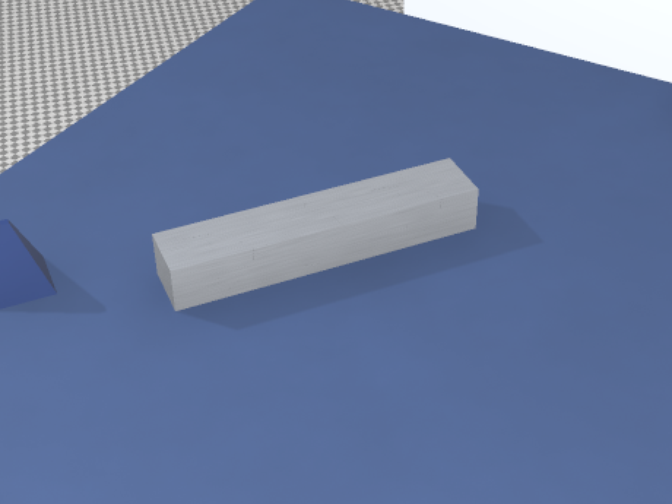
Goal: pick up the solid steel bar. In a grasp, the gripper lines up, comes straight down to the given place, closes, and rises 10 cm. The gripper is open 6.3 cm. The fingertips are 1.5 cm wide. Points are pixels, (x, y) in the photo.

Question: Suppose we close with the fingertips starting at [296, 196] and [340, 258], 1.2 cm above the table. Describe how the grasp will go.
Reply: It's held firmly, and lifts cleanly.
